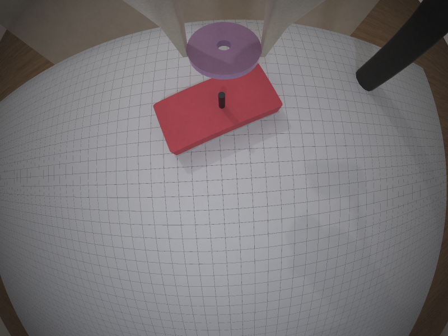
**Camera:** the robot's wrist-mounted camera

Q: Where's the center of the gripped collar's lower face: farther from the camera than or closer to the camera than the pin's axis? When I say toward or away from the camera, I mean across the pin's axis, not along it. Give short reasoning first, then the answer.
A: Bottom at (224, 50), pin at (221, 94)
Gap along the axis ≈ 88.3 mm
Pushed straight on, it lands at (224, 105)
Its miss has a component of 11.2 px closer to the camera
Scale that way ≈ 0.86 px/mm
Offset = 11.2 / 0.86 = 13.0 mm
Final answer: closer
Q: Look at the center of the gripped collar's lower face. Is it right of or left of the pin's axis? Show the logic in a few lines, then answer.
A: Bottom at (224, 50), pin at (221, 94)
Gap along the axis ≈ 88.3 mm
Pushed straight on, it lands at (224, 105)
Its miss has a component of 2.2 px right
Scale that way ≈ 0.97 px/mm
Offset = 2.2 / 0.97 = 2.3 mm
Final answer: right
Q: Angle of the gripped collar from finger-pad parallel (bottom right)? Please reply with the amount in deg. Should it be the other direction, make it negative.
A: 0
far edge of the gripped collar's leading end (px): (223, 27)
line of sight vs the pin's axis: 26 deg
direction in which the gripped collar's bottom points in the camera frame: [0.00, 0.06, 1.00]
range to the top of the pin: 19.9 cm
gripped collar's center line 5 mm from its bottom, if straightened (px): (224, 45)
